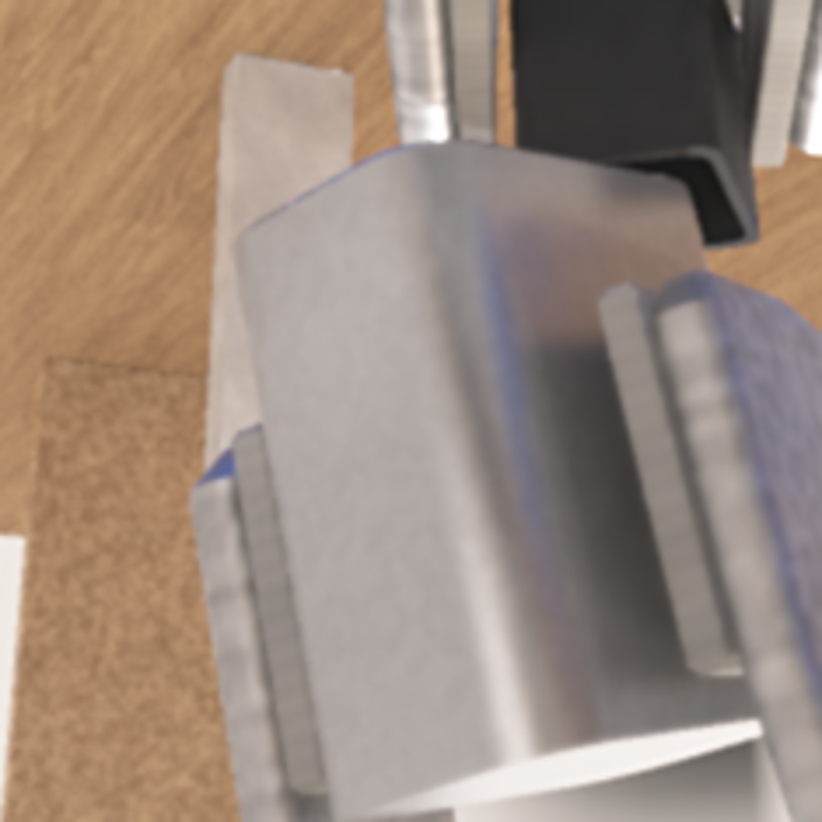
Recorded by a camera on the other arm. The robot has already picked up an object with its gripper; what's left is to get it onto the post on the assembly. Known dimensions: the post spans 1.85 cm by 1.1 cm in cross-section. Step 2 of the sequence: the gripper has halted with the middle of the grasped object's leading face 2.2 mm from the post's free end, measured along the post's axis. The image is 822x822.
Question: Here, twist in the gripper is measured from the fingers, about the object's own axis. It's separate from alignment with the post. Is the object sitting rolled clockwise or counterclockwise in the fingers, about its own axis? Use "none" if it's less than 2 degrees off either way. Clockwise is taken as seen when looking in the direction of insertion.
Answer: counterclockwise
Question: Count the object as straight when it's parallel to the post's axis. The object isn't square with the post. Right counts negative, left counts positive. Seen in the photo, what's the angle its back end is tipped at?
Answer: -10.3°
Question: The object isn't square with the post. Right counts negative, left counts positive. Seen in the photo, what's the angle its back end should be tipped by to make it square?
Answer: 10.3°
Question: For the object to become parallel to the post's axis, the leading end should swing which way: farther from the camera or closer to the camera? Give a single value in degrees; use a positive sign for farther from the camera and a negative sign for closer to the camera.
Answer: -0.4
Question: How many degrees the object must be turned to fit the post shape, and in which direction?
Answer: 28.5° clockwise
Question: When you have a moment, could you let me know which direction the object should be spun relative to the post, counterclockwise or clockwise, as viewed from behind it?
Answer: Clockwise
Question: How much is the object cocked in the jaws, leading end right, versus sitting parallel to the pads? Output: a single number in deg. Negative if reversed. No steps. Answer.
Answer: 0.0
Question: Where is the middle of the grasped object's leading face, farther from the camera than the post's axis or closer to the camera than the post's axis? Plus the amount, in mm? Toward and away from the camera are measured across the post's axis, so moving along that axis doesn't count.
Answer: 7.1 mm closer
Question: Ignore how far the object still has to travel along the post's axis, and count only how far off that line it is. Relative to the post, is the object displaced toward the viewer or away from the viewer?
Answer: Toward the viewer
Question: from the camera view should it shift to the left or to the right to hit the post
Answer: to the right
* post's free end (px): [644, 209]
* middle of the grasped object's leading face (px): [467, 216]
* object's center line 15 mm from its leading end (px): [531, 496]
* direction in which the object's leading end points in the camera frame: [-0.23, -0.89, 0.39]
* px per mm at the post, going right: 17.9
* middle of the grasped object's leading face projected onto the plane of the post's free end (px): [465, 177]
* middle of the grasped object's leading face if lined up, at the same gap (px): [647, 246]
